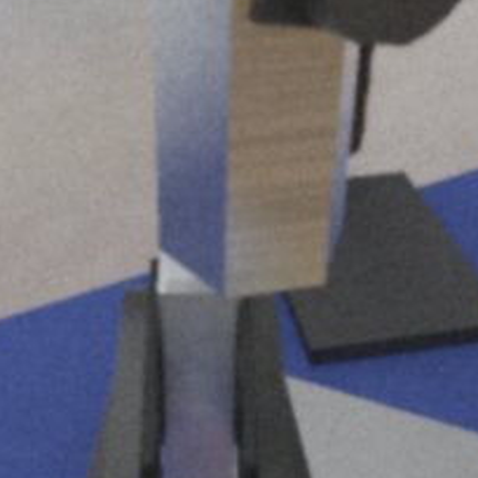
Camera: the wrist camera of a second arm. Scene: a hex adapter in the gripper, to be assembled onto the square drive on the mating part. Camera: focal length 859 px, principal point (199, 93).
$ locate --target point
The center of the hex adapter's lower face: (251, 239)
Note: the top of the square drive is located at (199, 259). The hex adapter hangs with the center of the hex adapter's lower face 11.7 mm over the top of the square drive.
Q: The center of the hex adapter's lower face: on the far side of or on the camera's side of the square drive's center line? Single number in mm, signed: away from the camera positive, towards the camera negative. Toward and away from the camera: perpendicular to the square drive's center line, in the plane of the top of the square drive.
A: -11
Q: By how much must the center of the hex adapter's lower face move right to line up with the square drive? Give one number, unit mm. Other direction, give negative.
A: -6
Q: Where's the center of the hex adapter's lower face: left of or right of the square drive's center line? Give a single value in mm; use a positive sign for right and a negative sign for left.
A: 6
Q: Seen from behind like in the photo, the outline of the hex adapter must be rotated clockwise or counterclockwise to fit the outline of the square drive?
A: clockwise
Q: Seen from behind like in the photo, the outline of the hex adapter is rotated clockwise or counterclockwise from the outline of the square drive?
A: counterclockwise
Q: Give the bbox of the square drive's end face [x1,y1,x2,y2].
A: [165, 238, 233, 281]
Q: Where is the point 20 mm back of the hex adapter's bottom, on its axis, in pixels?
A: (258, 62)
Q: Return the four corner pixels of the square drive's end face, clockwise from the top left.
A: (167, 238), (231, 238), (233, 281), (165, 281)
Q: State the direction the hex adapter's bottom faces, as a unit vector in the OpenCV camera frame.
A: [0.00, 0.88, 0.47]
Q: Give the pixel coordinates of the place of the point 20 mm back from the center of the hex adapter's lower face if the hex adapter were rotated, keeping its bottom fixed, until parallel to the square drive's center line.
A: (258, 62)
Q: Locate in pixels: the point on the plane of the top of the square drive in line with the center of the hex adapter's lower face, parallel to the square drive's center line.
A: (248, 326)
